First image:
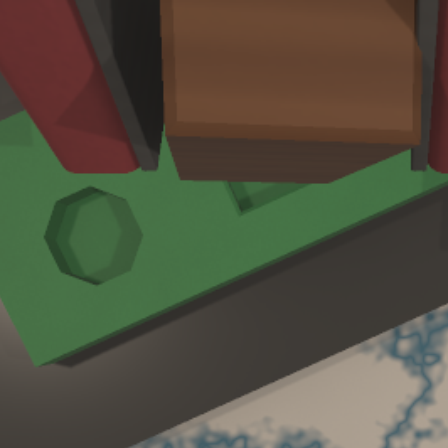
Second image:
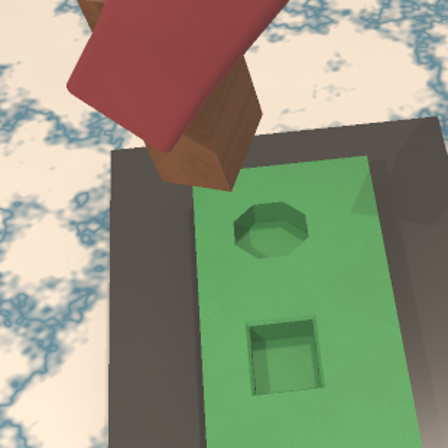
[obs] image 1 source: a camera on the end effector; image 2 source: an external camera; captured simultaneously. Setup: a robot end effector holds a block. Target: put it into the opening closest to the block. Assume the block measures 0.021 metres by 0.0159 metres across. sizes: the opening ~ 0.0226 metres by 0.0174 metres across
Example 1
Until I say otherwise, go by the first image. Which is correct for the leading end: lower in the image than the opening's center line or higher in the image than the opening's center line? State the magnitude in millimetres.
8.9 mm lower

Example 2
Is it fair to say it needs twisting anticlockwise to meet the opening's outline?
Yes

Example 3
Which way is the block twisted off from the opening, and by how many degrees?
Clockwise, 24°

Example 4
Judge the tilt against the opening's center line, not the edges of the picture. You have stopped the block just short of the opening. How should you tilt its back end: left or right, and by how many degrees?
Left, 10°

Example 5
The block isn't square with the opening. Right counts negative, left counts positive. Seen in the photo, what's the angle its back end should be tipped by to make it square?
10°

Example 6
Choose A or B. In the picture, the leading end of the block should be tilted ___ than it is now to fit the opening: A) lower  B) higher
A

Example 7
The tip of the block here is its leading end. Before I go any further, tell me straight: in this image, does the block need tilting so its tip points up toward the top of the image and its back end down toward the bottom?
No
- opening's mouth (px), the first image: [268, 156]
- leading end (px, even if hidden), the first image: [253, 125]
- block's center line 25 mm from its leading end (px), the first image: [267, 97]
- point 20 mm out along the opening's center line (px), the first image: [259, 140]
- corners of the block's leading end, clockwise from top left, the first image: [183, 70], [319, 77], [319, 177], [187, 173]
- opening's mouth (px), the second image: [284, 354]
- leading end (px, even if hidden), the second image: [214, 150]
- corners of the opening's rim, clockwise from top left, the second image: [248, 324], [312, 317], [321, 385], [254, 392]
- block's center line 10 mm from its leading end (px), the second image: [202, 120]
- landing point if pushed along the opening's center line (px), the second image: [246, 360]
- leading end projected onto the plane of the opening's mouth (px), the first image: [289, 195]
